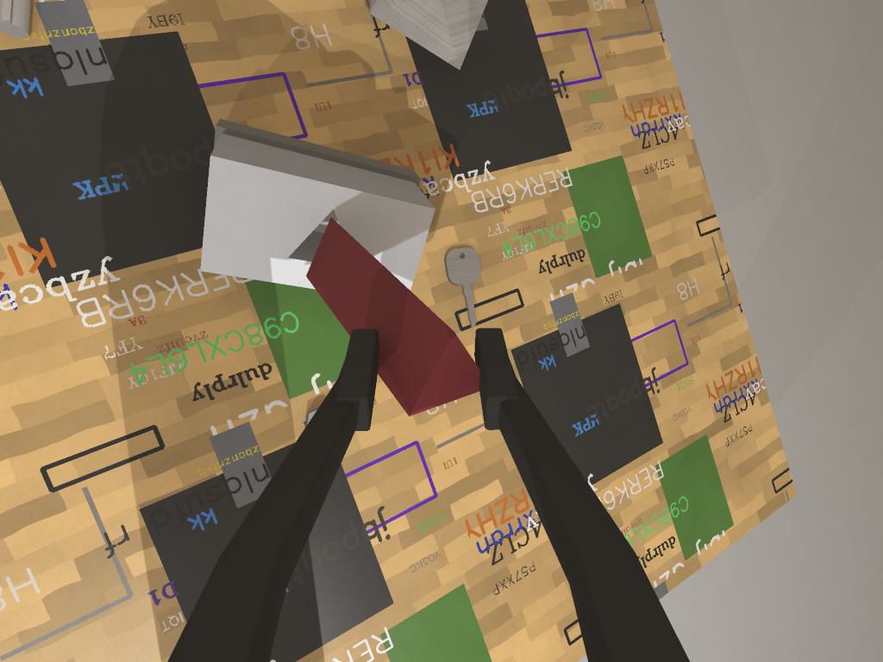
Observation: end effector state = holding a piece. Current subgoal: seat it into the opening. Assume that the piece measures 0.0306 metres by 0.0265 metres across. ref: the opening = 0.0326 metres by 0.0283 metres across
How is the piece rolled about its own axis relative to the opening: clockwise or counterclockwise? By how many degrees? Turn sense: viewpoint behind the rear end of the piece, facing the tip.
Counterclockwise, 17°

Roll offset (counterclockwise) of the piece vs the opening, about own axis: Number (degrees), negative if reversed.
17

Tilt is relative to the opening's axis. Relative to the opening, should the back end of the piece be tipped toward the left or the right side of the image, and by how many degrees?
Toward the left side, 14 degrees

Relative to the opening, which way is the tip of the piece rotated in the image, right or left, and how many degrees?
Left, 14 degrees

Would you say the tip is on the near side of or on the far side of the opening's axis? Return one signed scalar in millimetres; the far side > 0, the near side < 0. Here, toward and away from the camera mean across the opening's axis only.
1

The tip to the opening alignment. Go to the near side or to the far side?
Near side

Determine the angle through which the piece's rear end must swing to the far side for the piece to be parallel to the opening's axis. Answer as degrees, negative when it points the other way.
-1

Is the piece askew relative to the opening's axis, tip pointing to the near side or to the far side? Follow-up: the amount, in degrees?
Near side, 1°
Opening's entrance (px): (325, 246)
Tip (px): (335, 252)
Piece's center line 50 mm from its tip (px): (376, 296)
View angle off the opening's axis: 22°
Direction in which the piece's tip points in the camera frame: [-0.48, -0.48, 0.74]
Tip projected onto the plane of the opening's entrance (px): (333, 247)
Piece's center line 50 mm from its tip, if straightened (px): (346, 302)
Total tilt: 14°
